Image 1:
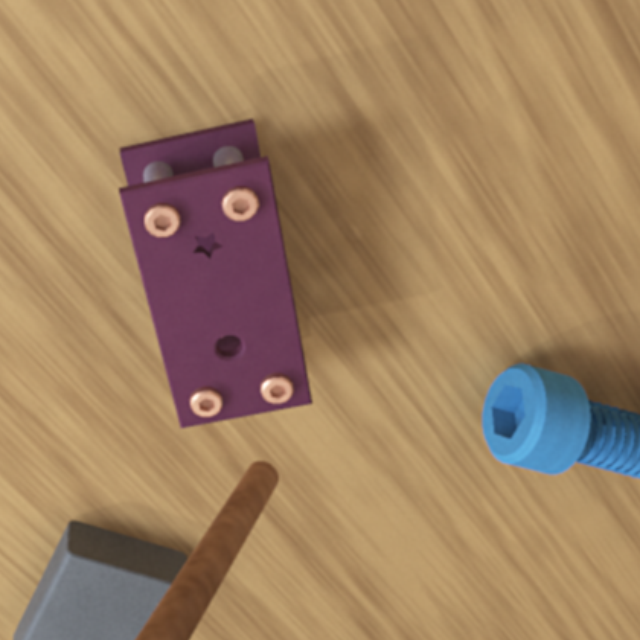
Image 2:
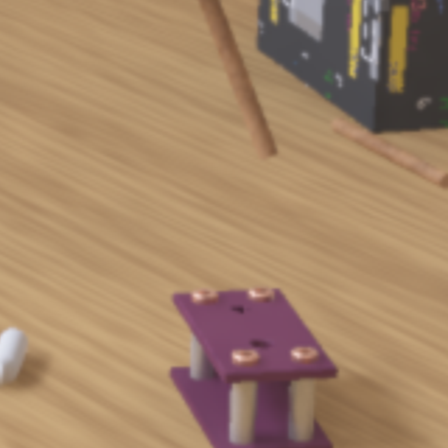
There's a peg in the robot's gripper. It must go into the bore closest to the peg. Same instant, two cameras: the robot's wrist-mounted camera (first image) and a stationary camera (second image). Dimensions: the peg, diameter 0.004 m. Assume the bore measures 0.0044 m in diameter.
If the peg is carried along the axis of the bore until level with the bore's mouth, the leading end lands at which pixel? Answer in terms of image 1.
(230, 316)
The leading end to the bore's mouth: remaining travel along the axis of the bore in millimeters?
37.1 mm
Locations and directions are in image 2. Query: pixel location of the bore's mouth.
(262, 343)
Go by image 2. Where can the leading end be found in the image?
(269, 156)
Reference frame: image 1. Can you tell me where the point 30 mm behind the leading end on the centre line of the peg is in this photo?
(180, 610)
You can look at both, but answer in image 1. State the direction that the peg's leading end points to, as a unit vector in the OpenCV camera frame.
[0.40, -0.16, 0.90]
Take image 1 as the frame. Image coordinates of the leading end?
(262, 476)
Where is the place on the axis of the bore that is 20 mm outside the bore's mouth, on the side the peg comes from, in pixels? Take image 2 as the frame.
(267, 249)
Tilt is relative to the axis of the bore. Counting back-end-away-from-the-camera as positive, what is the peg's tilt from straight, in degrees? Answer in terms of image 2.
15 degrees
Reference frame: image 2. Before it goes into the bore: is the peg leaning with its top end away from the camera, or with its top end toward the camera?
away
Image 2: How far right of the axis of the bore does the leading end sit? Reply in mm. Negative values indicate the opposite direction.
-0.4
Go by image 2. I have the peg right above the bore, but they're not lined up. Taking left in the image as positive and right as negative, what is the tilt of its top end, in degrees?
24°
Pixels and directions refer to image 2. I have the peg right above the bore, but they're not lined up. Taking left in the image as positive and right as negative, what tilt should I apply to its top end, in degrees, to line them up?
-24°
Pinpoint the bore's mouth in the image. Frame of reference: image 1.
(229, 347)
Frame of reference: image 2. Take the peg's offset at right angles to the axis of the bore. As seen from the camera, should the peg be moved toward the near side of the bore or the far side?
near
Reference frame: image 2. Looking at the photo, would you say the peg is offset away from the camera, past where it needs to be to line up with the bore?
Yes
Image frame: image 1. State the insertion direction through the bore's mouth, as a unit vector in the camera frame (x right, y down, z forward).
[0.00, -0.43, 0.90]
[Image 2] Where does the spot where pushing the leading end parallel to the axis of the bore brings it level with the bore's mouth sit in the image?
(261, 332)
